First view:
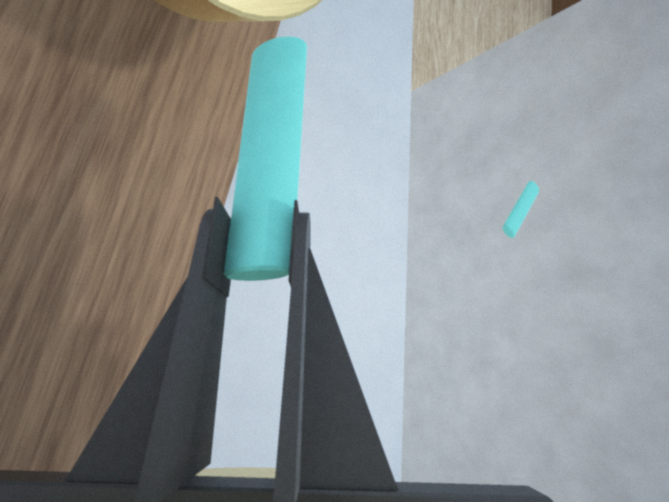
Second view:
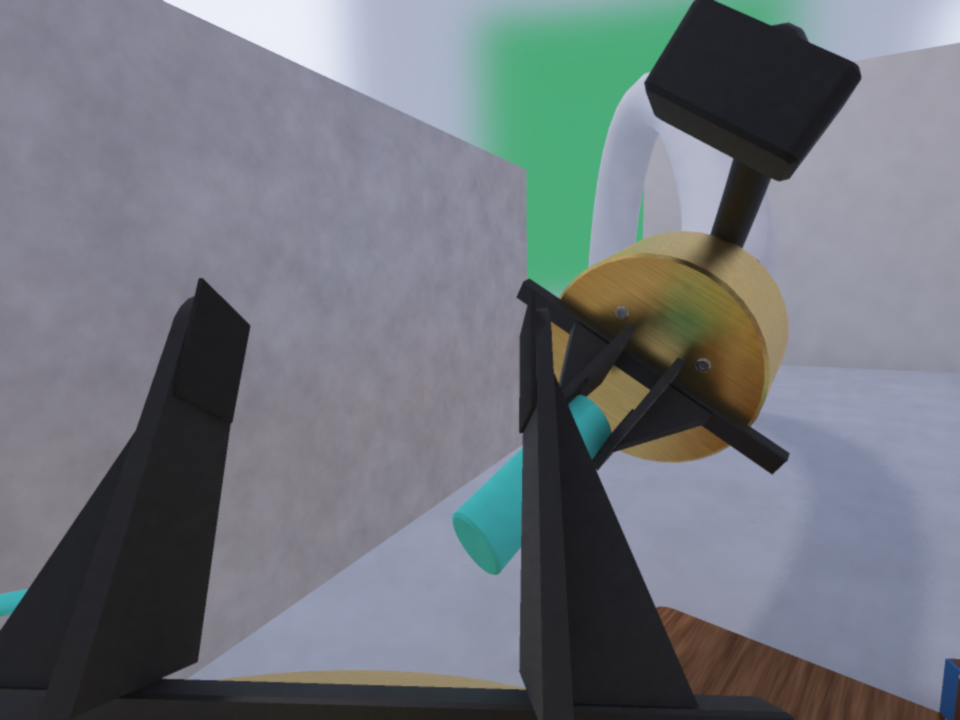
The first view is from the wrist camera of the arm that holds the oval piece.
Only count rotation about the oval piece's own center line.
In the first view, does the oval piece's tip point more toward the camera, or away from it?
Away

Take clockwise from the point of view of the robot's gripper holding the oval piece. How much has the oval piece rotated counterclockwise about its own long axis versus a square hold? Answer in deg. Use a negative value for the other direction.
+24.3

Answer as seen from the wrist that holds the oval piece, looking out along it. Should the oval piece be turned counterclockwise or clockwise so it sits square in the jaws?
Clockwise

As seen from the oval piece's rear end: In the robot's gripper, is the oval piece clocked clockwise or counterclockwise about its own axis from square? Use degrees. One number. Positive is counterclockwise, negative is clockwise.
+24.3
